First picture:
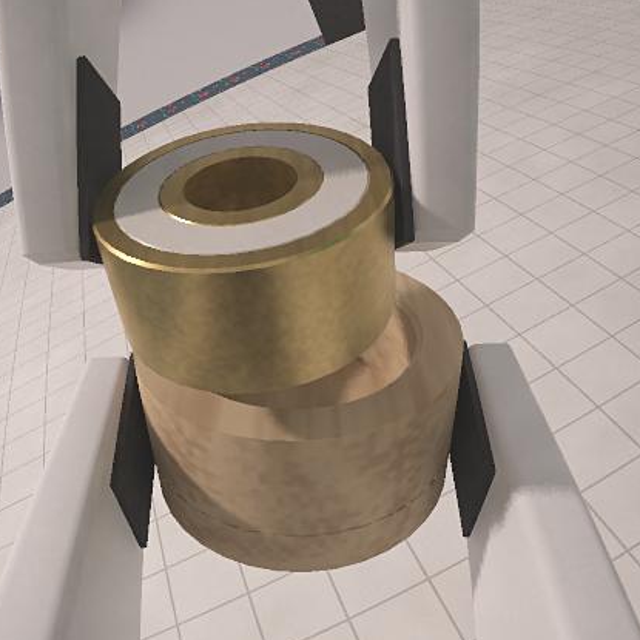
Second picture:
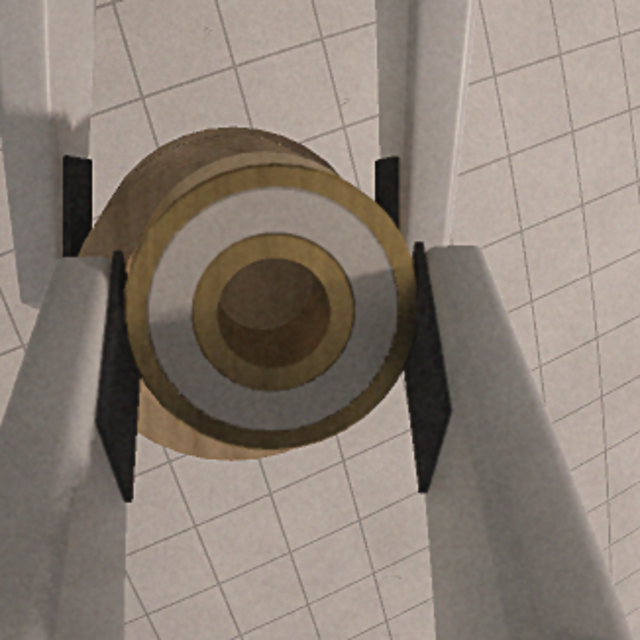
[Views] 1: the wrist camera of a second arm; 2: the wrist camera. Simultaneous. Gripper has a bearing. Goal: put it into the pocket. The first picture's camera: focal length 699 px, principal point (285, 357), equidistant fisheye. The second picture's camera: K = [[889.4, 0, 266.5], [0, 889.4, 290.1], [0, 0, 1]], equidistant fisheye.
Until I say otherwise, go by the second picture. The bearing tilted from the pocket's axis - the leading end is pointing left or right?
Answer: left
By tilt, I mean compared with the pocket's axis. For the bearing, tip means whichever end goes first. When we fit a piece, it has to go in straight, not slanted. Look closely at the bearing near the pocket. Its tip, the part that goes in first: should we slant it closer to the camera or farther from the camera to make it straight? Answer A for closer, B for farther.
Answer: A
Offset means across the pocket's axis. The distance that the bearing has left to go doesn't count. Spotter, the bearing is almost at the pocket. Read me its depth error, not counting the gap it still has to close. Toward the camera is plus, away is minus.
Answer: +9.5 mm
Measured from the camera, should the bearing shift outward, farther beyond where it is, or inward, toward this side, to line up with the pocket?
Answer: Outward
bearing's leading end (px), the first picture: (257, 296)
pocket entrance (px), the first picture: (297, 329)
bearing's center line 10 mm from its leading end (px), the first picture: (246, 221)
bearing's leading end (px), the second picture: (263, 282)
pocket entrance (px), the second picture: (229, 320)
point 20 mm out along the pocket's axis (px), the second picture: (225, 386)
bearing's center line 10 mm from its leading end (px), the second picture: (270, 302)
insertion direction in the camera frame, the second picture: [-0.01, -0.35, 0.94]
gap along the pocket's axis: 10.9 mm
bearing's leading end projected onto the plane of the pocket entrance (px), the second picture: (262, 253)
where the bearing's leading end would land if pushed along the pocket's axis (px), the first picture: (263, 372)
